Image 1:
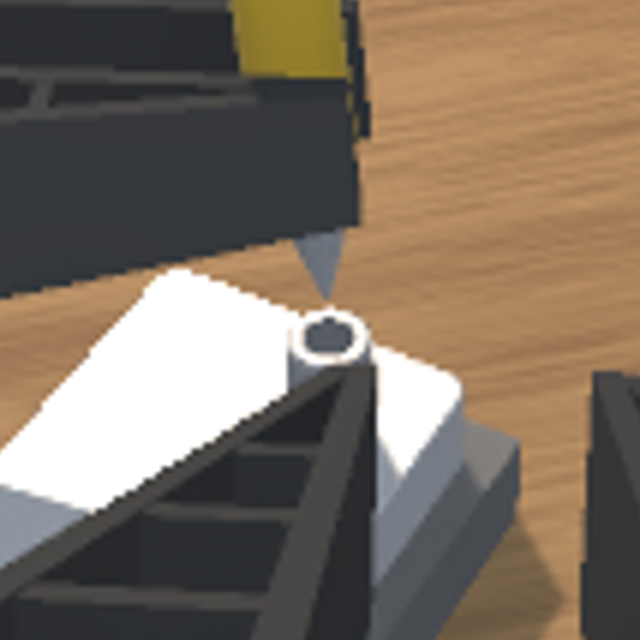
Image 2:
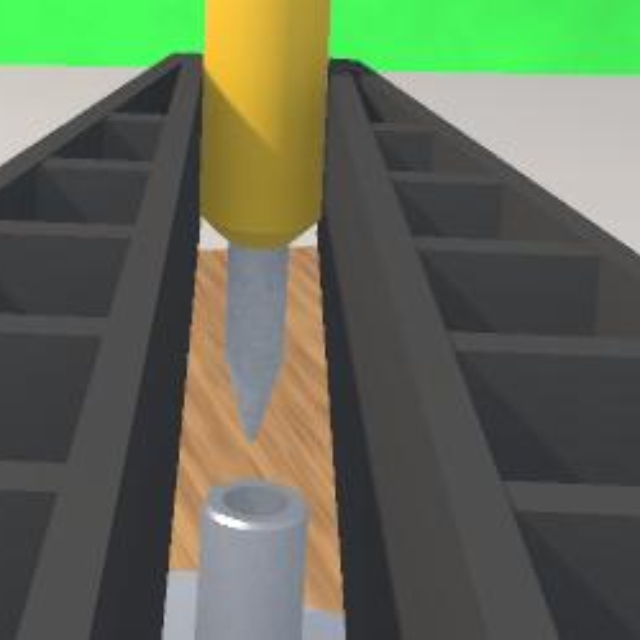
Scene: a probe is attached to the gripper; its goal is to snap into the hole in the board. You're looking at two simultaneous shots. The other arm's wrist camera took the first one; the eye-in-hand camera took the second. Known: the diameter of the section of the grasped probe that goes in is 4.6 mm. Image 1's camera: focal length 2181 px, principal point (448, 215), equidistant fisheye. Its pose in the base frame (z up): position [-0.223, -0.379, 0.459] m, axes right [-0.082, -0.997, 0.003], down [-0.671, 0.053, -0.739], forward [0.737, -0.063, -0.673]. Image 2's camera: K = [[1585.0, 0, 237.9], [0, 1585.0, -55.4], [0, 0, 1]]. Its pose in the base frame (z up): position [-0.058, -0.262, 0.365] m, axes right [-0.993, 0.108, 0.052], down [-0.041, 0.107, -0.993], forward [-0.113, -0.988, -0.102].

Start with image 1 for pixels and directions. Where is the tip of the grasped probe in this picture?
(327, 296)
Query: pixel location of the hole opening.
(328, 337)
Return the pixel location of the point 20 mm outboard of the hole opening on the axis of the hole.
(320, 181)
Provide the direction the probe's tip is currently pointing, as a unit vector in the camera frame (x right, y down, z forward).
[0.07, 0.75, 0.66]
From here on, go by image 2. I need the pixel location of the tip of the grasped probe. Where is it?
(250, 439)
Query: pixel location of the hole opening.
(255, 500)
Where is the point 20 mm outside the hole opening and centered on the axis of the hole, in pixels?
(269, 252)
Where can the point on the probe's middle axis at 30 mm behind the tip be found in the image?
(265, 66)
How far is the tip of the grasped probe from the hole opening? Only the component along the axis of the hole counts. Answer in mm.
4.9 mm
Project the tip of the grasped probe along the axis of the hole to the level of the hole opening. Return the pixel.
(247, 500)
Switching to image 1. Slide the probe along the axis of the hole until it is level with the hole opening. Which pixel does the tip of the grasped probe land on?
(328, 332)
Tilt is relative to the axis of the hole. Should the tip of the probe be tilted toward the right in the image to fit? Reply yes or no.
no
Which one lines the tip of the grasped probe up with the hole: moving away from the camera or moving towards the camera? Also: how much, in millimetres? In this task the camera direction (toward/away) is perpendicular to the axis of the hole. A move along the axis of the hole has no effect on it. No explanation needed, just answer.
Towards, 0.6 mm
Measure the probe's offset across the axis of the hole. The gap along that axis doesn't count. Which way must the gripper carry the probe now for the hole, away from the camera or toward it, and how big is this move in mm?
Toward the camera, 0.6 mm.
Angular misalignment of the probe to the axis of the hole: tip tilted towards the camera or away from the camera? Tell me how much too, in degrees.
Towards, 1 degree
